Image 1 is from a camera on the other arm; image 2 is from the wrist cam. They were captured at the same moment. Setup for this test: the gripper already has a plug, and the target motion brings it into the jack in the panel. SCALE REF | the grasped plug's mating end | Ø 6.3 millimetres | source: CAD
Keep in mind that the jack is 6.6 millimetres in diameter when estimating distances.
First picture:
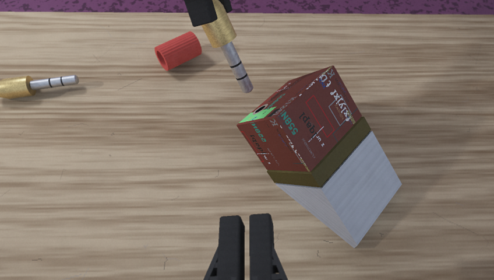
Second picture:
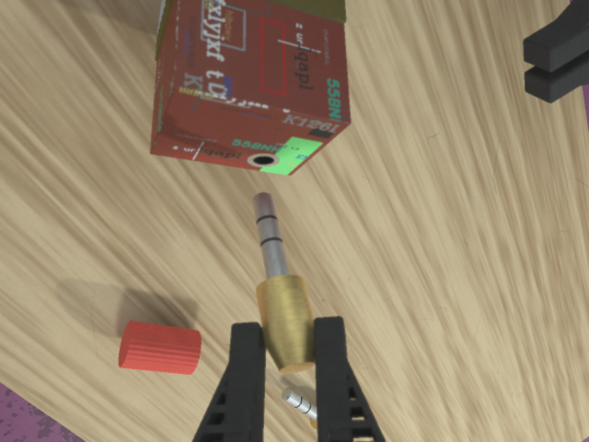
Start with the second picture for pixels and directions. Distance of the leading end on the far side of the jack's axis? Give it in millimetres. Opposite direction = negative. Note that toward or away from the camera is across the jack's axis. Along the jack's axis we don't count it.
0
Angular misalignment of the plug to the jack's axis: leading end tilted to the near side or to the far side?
Far side
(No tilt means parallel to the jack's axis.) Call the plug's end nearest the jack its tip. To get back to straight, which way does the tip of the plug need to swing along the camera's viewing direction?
Toward the camera
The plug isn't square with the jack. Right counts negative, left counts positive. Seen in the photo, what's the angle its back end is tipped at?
-9°
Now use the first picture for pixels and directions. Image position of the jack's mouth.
[260, 109]
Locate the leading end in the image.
[248, 90]
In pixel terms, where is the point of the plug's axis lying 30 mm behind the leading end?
[224, 40]
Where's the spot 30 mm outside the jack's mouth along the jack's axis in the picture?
[229, 62]
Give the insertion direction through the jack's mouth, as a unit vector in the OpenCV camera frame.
[0.55, 0.79, 0.26]
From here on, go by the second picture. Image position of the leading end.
[261, 196]
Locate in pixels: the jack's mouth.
[263, 160]
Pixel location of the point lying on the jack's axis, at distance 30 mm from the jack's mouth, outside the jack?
[264, 255]
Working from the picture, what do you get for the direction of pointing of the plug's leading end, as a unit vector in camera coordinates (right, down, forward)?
[-0.19, -0.82, 0.53]
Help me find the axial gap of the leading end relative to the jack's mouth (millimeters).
12 mm
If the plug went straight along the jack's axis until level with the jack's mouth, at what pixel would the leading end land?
[261, 160]
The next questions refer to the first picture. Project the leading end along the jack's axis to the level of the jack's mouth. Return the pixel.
[260, 108]
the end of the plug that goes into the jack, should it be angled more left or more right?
right
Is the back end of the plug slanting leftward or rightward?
It slants rightward.
